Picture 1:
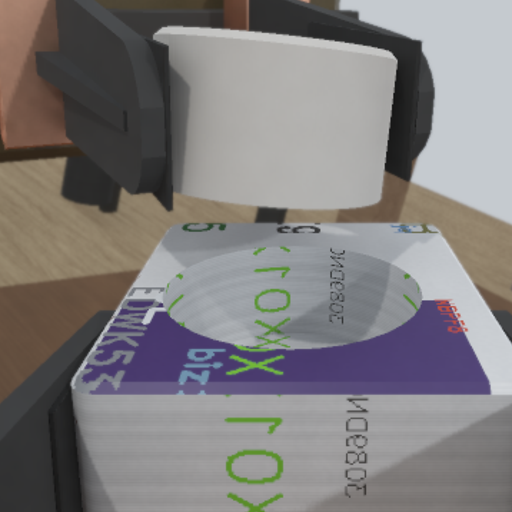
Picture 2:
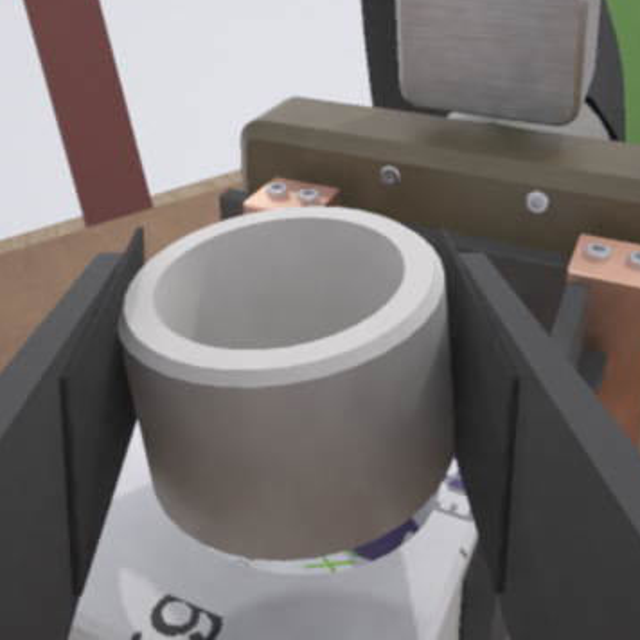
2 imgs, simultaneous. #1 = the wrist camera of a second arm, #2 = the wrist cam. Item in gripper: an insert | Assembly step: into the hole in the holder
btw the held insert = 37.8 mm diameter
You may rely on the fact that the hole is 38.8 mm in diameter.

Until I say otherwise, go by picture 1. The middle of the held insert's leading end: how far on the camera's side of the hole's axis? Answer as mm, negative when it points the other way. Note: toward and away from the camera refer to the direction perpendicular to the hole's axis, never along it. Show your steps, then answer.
Picture 1: leading end at [263, 184], hole at [292, 288]
Picture 2: leading end at [302, 435], hole at [303, 464]
Let g be the gap along the axis, d the offset away from picture 1's camera, and s the offset to the right in picture 1
s ≈ -4.4 mm
In picture 1 it looks 16.6 mm out along the axis: 0.92 g + 0.39 d + 0.01 s = 16.6
In picture 2 it looks 3.3 mm out along the axis: 0.77 g - 0.58 d + 0.25 s = 3.3
Solving: g = 13.6 mm, d = 10.5 mm
So: -10.5
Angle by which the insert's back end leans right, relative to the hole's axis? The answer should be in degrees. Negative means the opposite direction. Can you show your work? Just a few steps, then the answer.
Leading end at [263, 184]
20 mm back along its center line: [275, 59]
If it were straight, that would be at [261, 58]
The difference has a component of 13.5 px right
At about 6.45 px/mm, that's 13.5 / 6.45 = 2.1 mm
Its back end leans asin(2.1 / 20) = 6° that way, so its leading end points left
So: 6
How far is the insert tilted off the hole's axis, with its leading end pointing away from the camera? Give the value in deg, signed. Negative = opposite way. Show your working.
If it were straight, the insert would be seen about 76° from end-on
It's seen about 81° from end-on
Its back end leans 81 - 76 = 5° away from the camera, so its leading end points towards the camera
So: -5
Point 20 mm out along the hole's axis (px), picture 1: [292, 158]
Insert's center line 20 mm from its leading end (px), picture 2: [281, 295]
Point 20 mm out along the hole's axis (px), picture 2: [304, 340]
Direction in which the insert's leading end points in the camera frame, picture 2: [0.12, 0.94, 0.33]
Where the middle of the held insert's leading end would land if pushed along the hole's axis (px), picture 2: [301, 524]
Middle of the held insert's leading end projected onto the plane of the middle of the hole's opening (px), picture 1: [264, 264]
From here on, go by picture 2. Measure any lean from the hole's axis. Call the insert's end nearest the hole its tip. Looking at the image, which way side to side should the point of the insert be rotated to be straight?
Left
